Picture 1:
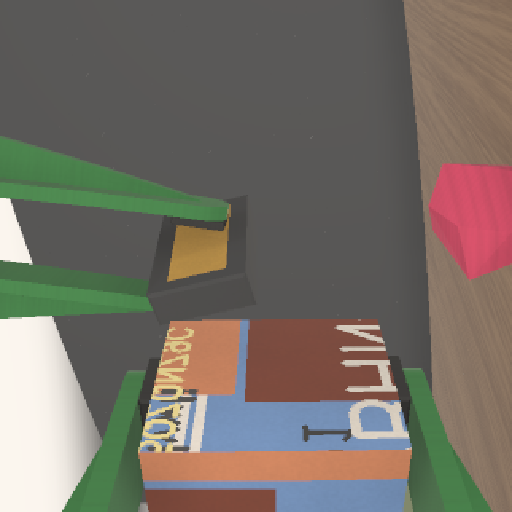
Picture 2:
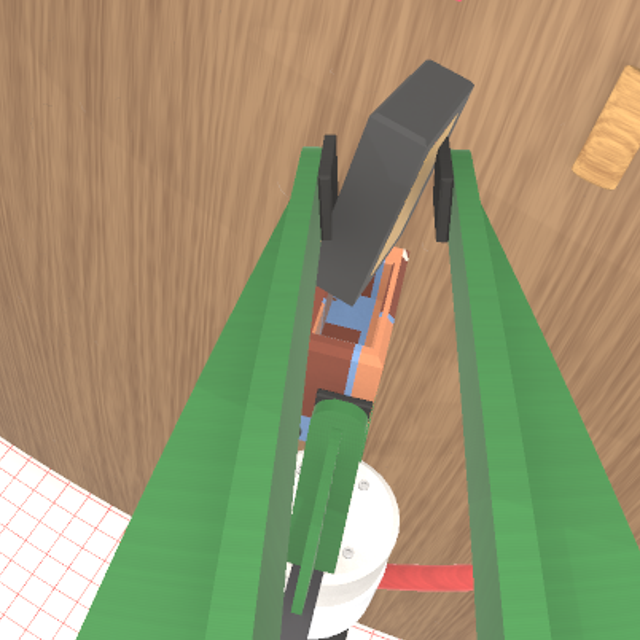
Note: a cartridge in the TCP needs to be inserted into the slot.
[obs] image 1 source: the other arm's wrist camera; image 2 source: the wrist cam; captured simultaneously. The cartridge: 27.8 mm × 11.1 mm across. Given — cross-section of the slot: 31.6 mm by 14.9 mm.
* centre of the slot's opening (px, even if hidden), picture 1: (265, 360)
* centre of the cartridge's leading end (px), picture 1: (201, 301)
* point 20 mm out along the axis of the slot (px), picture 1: (265, 318)
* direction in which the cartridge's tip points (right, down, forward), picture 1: [0.03, 0.69, -0.72]
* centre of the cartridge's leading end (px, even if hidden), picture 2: (356, 258)
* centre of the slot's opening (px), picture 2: (355, 295)
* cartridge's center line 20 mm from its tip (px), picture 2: (384, 194)
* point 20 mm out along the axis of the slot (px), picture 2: (366, 242)
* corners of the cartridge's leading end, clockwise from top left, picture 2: (362, 216), (396, 236), (349, 304), (311, 282)
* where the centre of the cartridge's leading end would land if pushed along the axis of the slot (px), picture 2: (340, 343)
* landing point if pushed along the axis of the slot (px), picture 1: (189, 362)
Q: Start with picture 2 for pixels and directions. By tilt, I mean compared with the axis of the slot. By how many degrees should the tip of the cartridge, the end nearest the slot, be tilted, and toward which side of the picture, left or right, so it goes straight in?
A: 9.3° to the right
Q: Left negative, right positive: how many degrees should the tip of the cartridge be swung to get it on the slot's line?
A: 9.3°
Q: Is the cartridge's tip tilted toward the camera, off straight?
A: No.
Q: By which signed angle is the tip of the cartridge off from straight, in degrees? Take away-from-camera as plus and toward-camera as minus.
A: +1.5°
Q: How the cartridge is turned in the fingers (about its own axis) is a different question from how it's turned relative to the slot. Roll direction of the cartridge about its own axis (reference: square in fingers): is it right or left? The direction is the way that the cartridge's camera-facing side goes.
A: left
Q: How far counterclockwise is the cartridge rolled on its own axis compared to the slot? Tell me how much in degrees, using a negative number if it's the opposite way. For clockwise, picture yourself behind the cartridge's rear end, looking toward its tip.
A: -13.6
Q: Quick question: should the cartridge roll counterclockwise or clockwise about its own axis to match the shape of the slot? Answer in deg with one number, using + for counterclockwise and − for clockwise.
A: 13.6
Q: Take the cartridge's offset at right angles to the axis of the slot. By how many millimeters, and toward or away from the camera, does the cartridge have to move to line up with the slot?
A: 17.3 mm away from the camera.
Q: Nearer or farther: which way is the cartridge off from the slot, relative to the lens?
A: Nearer
